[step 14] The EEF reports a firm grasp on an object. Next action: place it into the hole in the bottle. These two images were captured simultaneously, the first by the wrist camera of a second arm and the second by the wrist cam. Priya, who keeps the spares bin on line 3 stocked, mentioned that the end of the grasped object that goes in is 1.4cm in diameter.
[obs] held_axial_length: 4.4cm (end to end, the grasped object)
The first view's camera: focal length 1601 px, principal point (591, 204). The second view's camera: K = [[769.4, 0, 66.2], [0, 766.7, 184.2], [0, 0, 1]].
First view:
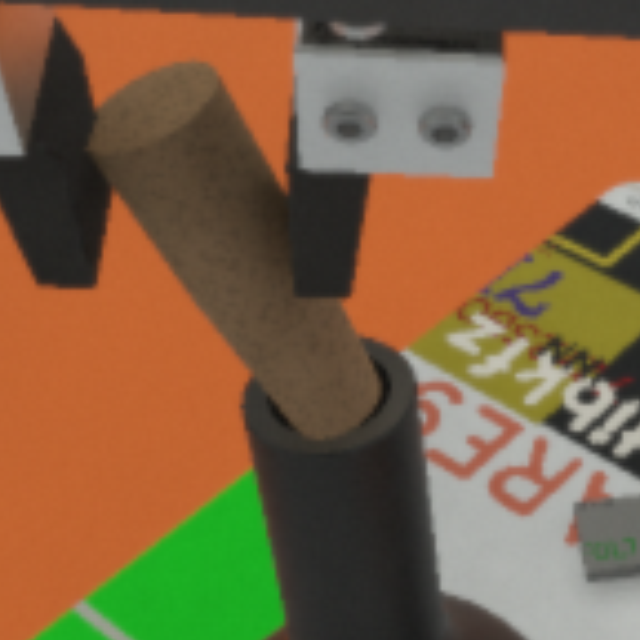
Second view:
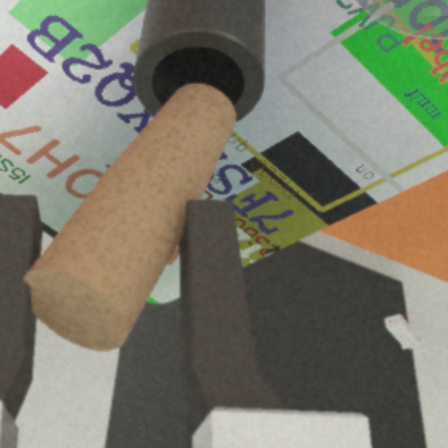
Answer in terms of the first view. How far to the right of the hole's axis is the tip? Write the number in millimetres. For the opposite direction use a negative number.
1
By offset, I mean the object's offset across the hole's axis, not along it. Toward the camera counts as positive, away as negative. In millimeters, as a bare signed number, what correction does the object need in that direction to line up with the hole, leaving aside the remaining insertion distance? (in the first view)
-4
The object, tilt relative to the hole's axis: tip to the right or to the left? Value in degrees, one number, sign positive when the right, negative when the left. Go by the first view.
18
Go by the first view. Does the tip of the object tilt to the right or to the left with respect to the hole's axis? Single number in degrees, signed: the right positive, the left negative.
18
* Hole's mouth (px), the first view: (329, 391)
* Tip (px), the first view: (337, 403)
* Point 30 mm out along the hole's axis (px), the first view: (296, 186)
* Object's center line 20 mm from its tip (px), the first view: (258, 278)
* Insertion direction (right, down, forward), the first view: [0.02, 0.79, 0.61]
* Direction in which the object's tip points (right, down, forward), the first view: [0.33, 0.74, 0.58]
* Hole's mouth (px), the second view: (197, 84)
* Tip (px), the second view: (203, 112)
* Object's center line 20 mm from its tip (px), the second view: (151, 191)
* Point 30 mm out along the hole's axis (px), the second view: (183, 226)
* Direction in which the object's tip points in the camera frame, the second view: [0.48, -0.63, 0.61]
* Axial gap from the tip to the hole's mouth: 2 mm
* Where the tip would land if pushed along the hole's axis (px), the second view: (204, 104)
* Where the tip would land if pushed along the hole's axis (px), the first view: (339, 414)
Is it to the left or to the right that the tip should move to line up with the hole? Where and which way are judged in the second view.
Left
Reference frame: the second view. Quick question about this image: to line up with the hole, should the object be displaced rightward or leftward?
It should be displaced leftward.
